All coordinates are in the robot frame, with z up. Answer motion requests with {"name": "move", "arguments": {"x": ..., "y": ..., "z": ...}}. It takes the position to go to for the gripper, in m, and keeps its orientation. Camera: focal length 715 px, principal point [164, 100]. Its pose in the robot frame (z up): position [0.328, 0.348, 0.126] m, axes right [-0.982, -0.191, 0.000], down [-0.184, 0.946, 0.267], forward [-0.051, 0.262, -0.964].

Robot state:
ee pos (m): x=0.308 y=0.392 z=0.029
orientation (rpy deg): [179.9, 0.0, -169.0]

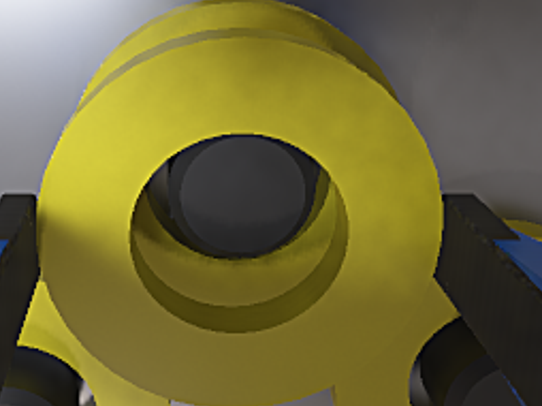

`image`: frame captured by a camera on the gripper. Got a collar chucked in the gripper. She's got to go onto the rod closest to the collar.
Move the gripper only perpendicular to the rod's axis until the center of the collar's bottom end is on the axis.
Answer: {"name": "move", "arguments": {"x": 0.307, "y": 0.390, "z": 0.029}}
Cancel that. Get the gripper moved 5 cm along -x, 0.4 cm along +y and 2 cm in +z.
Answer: {"name": "move", "arguments": {"x": 0.258, "y": 0.396, "z": 0.049}}
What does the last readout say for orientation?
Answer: [179.9, 0.0, -169.0]
